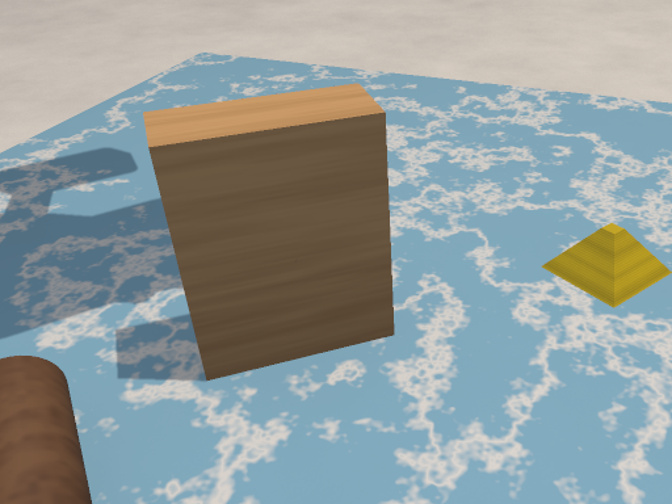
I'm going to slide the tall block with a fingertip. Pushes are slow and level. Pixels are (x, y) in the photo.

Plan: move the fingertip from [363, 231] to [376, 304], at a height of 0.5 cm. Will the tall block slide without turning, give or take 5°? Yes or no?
No

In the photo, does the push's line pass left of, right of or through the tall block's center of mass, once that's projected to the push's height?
Right of it

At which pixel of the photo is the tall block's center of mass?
[281, 234]

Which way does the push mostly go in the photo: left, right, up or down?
down
